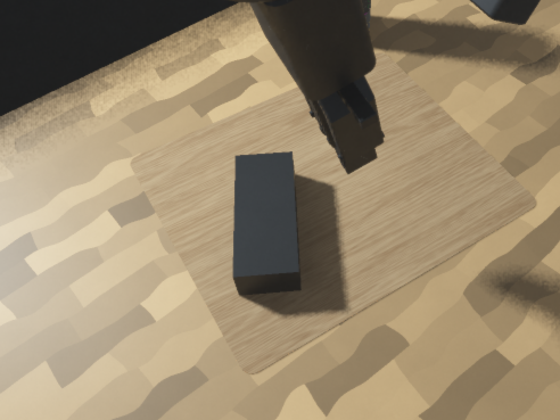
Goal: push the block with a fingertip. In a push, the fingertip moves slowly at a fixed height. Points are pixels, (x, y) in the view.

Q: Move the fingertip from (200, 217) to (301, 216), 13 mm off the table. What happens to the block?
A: It slides, and turns clockwise by about 40° (seen from above).
